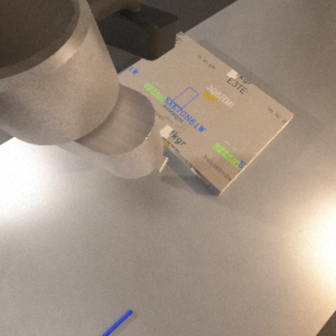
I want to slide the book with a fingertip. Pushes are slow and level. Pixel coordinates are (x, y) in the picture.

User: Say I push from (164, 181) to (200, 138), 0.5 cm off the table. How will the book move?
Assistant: It slides, and turns counterclockwise by about 15° (seen from above).
